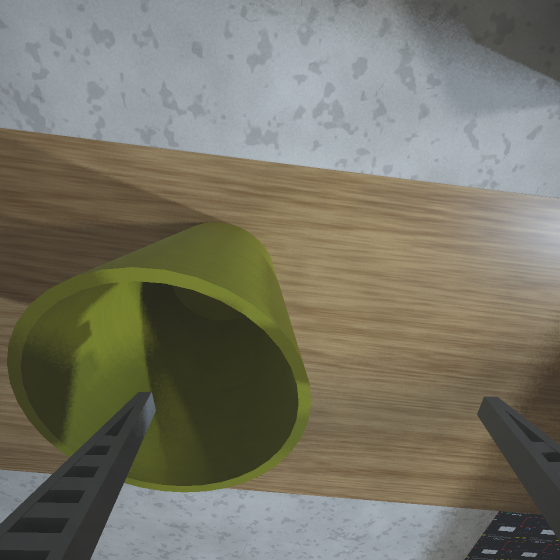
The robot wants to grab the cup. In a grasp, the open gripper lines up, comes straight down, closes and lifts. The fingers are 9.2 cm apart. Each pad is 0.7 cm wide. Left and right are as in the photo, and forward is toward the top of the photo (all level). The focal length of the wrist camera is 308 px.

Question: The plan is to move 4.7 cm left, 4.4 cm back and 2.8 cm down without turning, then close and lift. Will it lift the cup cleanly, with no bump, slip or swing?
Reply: No.
